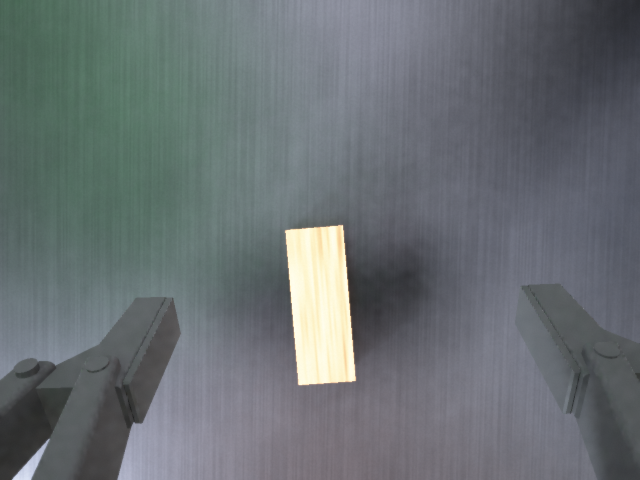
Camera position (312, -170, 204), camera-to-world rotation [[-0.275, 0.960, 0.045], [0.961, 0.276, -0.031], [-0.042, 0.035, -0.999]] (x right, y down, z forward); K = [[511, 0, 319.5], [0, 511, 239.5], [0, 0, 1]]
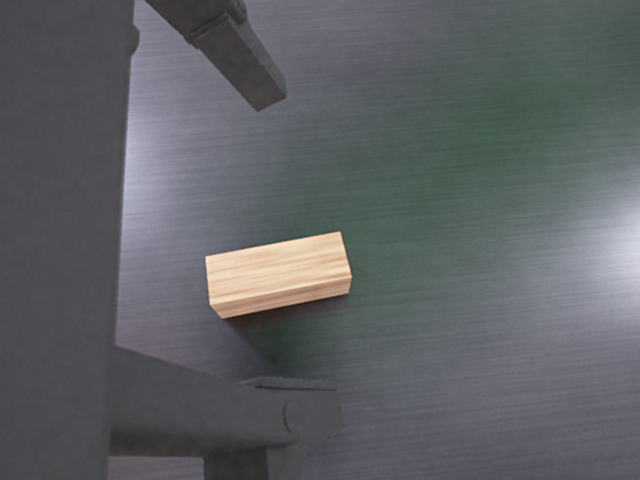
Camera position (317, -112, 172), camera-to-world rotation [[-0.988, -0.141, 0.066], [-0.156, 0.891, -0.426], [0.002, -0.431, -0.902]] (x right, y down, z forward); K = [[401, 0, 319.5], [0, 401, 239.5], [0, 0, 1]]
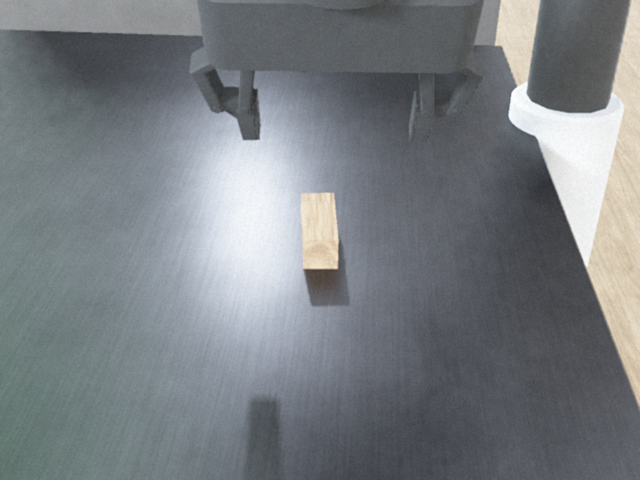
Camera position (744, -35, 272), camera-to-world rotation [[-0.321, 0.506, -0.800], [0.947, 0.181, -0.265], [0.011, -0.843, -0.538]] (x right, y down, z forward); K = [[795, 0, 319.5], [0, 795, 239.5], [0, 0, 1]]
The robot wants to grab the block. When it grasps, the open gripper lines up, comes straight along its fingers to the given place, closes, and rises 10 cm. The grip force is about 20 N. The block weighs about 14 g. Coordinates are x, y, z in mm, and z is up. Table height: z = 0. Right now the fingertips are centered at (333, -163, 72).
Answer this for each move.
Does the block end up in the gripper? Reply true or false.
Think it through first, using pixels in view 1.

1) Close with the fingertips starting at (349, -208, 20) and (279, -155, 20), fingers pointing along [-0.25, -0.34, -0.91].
Open fingertips: (211, 290) and (405, 144)
Their height above the table: 20 mm
Way in: clear.
The fingers overlap it by 3 mm from their tips.
They meet a corner or a slope.
That's too steep for friction to hold.
Answer: false
